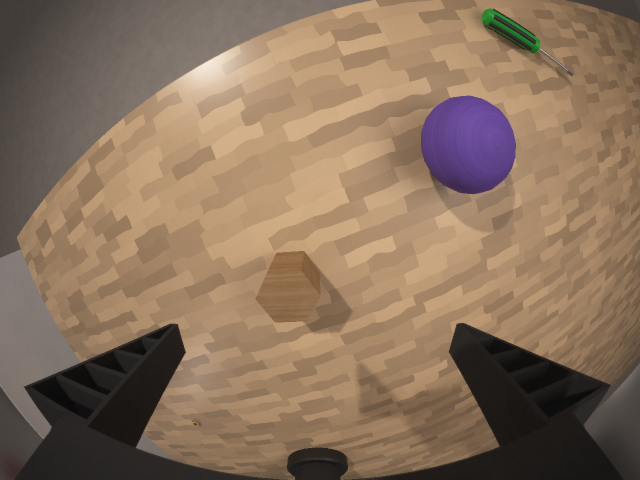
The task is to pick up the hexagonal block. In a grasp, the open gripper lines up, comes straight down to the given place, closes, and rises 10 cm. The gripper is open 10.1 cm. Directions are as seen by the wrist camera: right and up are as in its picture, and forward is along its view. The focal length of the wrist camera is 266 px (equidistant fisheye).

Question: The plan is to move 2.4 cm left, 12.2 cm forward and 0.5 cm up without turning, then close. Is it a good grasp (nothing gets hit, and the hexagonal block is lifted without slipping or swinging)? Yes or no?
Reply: Yes

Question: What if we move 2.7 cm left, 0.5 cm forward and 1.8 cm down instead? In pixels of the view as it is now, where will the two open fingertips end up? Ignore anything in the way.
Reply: [142, 363] and [379, 381]

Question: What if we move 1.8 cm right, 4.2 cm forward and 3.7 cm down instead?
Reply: [257, 377] and [439, 370]
